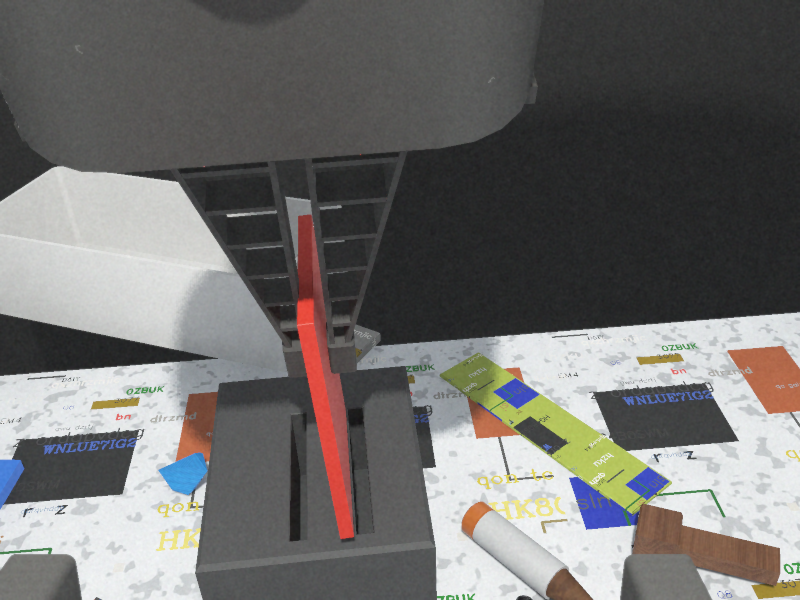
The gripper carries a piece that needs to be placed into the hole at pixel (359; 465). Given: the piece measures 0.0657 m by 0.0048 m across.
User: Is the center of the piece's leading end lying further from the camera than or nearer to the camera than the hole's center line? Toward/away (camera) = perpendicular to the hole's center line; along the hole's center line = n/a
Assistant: Nearer
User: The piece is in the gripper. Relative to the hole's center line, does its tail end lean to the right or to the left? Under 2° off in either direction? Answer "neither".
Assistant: Left
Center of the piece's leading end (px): [343, 469]
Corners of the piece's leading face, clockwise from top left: [334, 412], [345, 411], [354, 537], [340, 539]
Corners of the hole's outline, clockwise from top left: [347, 408], [362, 407], [373, 532], [356, 533]
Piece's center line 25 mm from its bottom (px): [334, 421]
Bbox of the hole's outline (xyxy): [347, 407, 373, 533]
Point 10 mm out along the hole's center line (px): [357, 447]
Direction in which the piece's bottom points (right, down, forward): [0.09, 0.82, 0.57]
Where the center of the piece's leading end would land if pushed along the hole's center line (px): [344, 481]
